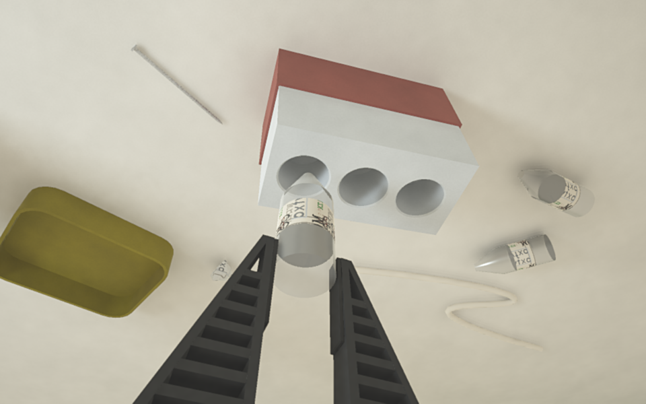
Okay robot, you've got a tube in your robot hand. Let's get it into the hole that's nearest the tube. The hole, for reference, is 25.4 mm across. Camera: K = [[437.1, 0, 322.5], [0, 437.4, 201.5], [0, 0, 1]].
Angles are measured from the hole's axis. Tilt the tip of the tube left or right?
Left

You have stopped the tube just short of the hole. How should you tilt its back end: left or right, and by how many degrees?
Right, 2.8°

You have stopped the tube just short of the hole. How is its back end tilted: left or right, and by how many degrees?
Left, 2.8°

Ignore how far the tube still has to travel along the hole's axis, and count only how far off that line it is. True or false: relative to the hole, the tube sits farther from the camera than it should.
False

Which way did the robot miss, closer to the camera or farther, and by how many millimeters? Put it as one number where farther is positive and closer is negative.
-7.2 mm

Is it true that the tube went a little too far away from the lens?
No

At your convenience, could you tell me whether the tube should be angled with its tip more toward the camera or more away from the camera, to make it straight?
Toward

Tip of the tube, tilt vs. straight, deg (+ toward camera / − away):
-4.4°

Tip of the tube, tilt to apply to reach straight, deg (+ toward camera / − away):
4.4°

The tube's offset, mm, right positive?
2.2 mm
